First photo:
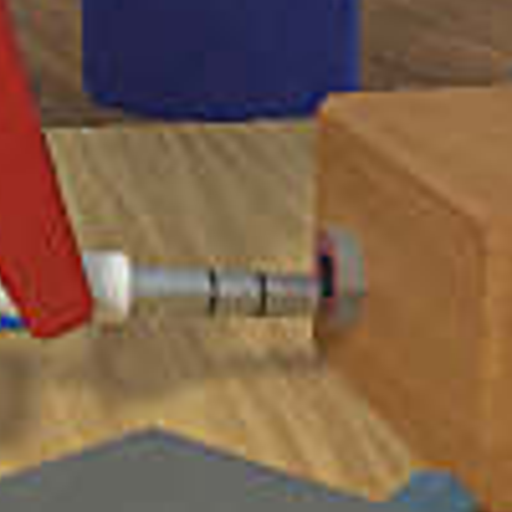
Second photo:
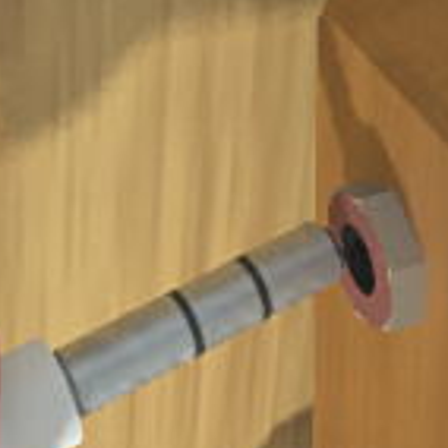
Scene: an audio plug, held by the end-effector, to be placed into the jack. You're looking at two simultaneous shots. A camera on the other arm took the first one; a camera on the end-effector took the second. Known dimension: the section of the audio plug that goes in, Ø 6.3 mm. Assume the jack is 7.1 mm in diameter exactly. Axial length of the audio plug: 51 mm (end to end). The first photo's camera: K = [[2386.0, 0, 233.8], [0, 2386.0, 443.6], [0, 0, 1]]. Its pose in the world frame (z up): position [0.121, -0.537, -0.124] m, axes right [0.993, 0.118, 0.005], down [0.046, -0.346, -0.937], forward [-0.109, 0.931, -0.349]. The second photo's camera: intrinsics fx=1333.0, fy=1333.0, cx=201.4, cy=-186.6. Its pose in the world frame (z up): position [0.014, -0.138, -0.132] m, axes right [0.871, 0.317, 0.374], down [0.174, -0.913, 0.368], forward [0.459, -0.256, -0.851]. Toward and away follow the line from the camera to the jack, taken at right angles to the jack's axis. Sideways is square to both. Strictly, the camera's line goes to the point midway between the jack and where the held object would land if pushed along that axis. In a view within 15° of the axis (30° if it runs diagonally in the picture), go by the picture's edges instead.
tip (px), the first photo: [317, 297]
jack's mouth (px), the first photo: [326, 276]
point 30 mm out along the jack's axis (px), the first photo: [123, 290]
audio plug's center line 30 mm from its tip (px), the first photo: [119, 288]
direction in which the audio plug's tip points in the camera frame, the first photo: [0.93, 0.02, 0.36]
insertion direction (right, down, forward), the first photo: [0.97, -0.09, 0.24]
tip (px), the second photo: [330, 246]
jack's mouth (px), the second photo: [358, 259]
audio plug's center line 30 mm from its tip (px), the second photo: [58, 389]
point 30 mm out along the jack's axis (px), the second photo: [64, 353]
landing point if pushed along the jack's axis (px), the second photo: [344, 242]
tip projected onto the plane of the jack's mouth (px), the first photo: [326, 296]
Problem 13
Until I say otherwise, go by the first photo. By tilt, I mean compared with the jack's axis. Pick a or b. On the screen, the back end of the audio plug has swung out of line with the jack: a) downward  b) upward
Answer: b
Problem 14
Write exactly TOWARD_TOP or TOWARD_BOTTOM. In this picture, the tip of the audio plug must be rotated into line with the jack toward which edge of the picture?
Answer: TOWARD_TOP
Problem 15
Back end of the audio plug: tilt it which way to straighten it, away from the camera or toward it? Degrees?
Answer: Away from the camera, 7°
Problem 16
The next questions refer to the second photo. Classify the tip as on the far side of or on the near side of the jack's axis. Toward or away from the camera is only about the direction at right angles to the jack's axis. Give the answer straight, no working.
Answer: far side
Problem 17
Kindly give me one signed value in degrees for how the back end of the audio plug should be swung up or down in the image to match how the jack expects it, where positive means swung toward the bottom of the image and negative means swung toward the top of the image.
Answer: -9°
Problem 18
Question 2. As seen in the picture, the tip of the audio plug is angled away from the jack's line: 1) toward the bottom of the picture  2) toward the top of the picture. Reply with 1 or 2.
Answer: 2
